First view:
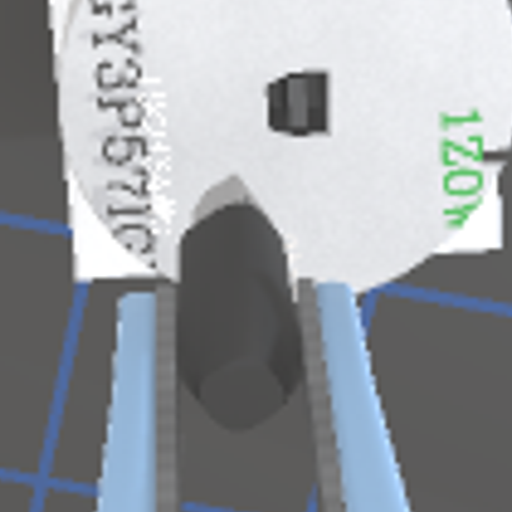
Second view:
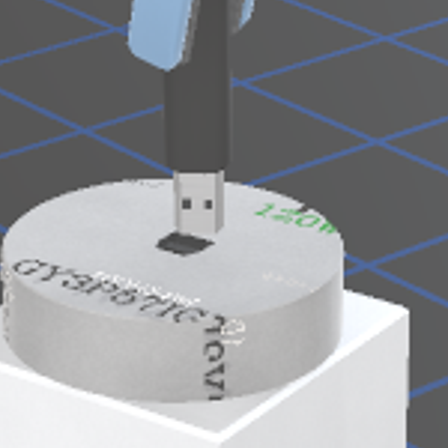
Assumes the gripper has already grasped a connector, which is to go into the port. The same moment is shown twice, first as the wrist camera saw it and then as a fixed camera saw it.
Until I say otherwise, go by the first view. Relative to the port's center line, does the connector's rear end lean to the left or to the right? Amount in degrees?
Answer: 3° left
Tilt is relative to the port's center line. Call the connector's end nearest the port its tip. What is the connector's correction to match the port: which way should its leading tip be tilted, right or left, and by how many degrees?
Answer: Left, 3 degrees
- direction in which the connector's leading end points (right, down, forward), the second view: [0.03, 0.93, 0.38]
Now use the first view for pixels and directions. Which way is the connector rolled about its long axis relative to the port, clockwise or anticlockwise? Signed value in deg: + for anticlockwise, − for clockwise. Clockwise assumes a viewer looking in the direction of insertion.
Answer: 31
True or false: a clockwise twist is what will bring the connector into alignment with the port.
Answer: True
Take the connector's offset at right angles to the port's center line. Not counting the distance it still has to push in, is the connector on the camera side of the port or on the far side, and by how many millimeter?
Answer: On the far side, 7.8 mm.
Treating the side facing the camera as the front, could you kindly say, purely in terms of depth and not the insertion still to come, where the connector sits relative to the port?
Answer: Behind it
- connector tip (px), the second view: [199, 225]
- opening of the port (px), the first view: [298, 104]
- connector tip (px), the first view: [229, 212]
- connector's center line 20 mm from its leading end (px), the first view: [233, 277]
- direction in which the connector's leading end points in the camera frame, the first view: [0.11, -0.35, 0.93]
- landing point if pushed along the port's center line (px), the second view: [198, 279]
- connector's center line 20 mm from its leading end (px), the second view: [197, 115]
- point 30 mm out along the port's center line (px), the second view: [182, 79]
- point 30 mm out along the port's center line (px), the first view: [329, 183]
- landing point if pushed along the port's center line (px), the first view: [223, 185]
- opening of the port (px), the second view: [182, 244]
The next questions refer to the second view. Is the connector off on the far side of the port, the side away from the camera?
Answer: No
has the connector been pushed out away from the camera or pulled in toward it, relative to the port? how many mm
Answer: pulled in toward the camera, 13.9 mm
